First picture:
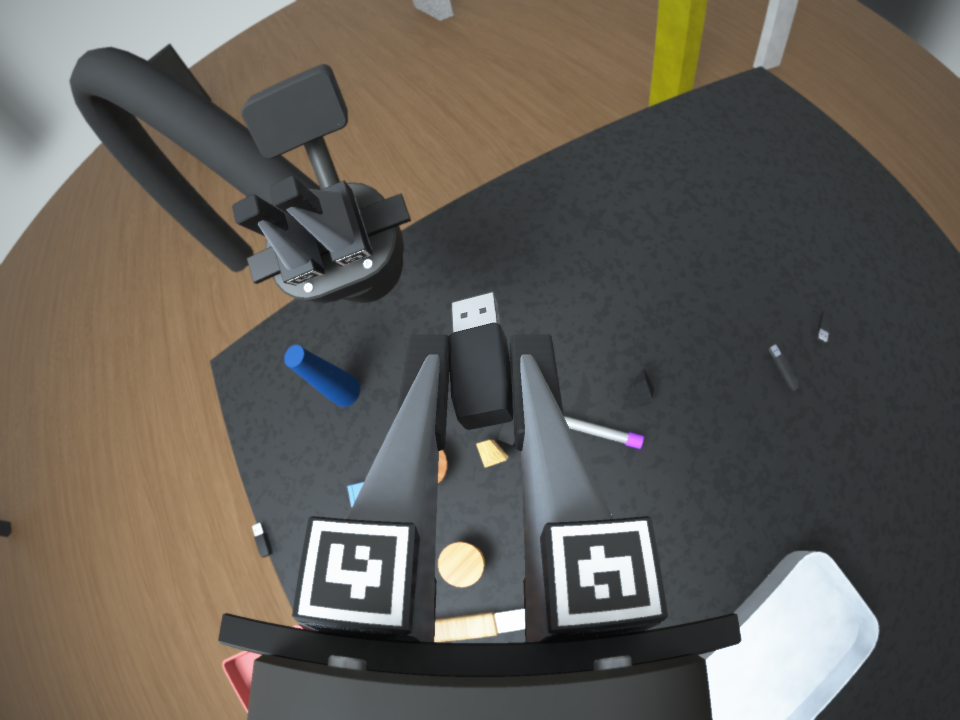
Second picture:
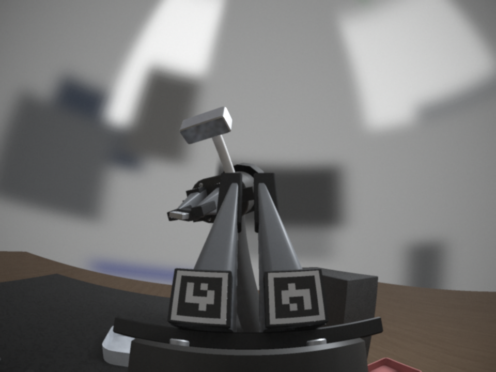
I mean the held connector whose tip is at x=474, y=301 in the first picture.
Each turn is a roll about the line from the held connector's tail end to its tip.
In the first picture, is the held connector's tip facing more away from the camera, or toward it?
Away

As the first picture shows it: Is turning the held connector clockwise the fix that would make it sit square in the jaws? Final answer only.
Yes

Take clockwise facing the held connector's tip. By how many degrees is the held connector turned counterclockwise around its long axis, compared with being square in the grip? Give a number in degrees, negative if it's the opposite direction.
-17.0
